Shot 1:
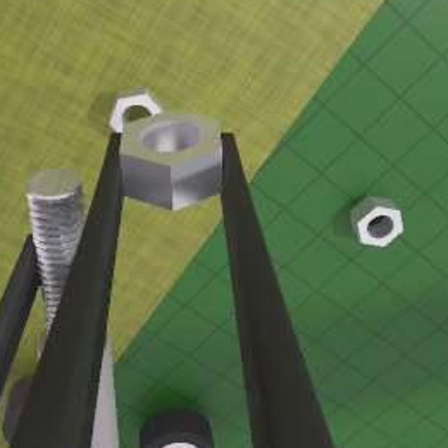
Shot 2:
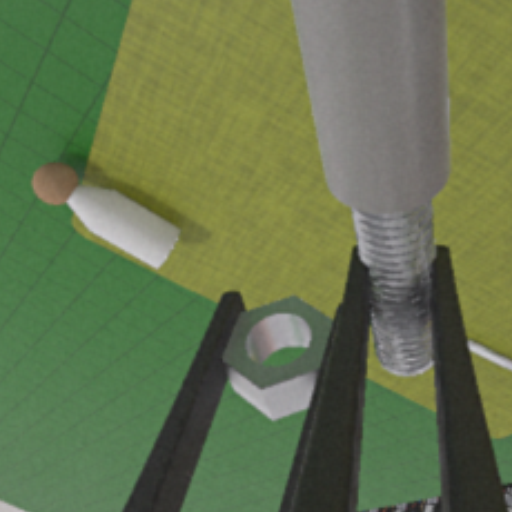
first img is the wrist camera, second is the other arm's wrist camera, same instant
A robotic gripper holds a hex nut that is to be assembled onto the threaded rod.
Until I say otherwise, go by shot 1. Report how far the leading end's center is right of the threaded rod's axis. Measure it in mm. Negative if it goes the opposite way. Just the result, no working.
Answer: 32
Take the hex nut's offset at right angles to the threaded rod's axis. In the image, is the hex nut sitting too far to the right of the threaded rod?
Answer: Yes
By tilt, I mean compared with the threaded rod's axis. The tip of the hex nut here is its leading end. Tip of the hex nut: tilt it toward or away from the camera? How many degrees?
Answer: Toward, 2°
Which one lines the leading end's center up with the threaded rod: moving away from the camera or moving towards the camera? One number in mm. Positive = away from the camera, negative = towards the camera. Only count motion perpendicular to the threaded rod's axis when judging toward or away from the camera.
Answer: 5
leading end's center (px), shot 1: [173, 179]
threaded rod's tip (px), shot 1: [54, 181]
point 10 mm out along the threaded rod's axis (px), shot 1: [50, 149]
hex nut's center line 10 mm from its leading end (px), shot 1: [171, 147]
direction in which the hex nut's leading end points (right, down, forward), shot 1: [0.07, 0.86, 0.50]
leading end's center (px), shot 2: [278, 339]
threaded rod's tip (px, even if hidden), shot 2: [407, 349]
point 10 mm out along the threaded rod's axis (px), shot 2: [410, 371]
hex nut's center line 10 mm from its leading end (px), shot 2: [286, 362]
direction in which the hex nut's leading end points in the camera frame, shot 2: [-0.10, -0.69, -0.72]
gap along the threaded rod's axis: 1 mm
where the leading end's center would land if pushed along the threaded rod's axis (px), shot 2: [277, 337]
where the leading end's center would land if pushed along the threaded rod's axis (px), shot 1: [173, 182]
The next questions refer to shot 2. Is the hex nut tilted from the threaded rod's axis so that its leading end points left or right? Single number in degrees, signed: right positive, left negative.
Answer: -1
